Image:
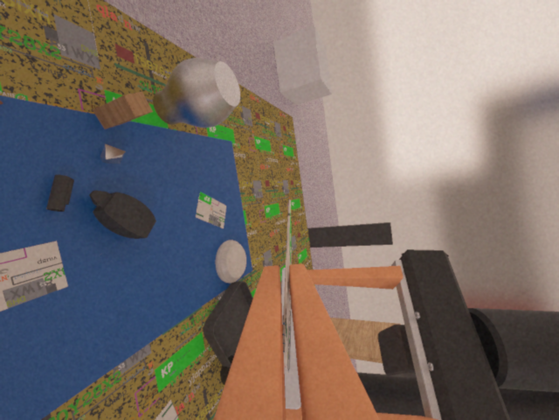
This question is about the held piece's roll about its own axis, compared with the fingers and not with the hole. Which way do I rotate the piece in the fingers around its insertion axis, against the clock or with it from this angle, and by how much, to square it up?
Against the clock, 6.4°
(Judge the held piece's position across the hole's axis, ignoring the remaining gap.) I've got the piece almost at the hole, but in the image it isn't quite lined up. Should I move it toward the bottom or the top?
top
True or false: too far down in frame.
True
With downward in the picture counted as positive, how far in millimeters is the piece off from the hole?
+4 mm
